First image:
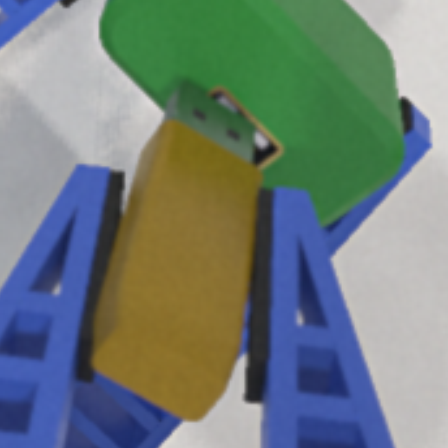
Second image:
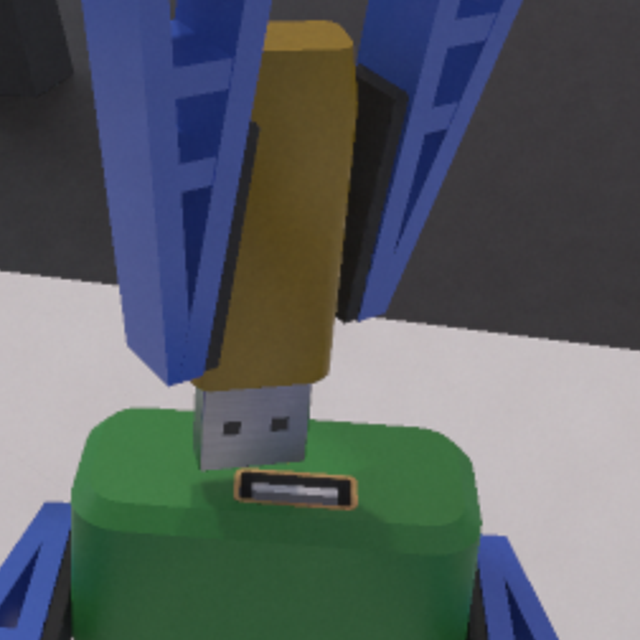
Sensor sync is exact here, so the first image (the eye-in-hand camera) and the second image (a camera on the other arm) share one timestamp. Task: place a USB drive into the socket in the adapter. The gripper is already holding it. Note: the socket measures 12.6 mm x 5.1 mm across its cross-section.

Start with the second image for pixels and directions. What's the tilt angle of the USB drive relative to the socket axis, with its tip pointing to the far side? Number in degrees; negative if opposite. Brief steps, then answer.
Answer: If it were straight, the USB drive would be seen about 55° from end-on
It's seen about 51° from end-on
Its rear end leans 55 - 51 = 4° to the near side, so its tip points to the far side
Answer: +4
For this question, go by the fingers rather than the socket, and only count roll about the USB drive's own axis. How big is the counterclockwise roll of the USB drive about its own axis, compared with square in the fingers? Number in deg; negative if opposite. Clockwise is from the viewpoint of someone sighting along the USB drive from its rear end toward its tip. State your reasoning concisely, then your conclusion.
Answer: Across its tip, its midline runs from [195, 459] to [300, 449]
Square in the fingers, that would run from [205, 474] to [290, 435]
So it's rolled about 26° clockwise
Answer: -26
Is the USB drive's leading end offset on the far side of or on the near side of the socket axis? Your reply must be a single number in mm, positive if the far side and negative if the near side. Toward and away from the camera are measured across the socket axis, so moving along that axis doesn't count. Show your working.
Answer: The second image: tip at [248, 454], socket at [295, 489]
The first image: tip at [212, 113], socket at [236, 129]
Let g be the gap along the axis, d the offset away from the second image's camera, and s the offset to the right in the second image
s ≈ -5.5 mm
In the second image it looks 3.3 mm out along the axis: 0.8 g + 0.59 d + 0.01 s = 3.3
In the first image it looks -1.8 mm out along the axis: 0.5 g - 0.64 d + 0.58 s = -1.8
Solving: g = 3.7 mm, d = 0.7 mm
Answer: +0.7
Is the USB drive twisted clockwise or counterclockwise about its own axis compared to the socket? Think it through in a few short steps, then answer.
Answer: Across its tip, its midline runs from [195, 459] to [300, 449]
Matched to the socket, that would run from [194, 450] to [302, 459]
So it's rolled about 16° counterclockwise
Answer: counterclockwise
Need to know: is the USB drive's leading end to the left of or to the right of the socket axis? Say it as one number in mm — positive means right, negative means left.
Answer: -5.5
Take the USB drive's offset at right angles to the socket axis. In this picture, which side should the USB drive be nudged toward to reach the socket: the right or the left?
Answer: It should be nudged toward the right.
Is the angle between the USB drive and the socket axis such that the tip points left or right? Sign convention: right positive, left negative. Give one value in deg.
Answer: -1
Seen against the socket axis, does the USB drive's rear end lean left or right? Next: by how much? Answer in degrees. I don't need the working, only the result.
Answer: right, 1 deg
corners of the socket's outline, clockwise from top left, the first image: [193, 109], [219, 88], [280, 149], [253, 169]
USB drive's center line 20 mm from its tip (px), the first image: [194, 201]
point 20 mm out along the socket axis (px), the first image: [228, 210]
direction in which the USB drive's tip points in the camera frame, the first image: [0.14, -0.39, 0.91]
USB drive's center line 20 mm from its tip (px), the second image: [259, 303]
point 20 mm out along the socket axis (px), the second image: [307, 333]
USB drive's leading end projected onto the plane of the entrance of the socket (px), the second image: [247, 481]
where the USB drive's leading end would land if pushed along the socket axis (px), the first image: [213, 100]
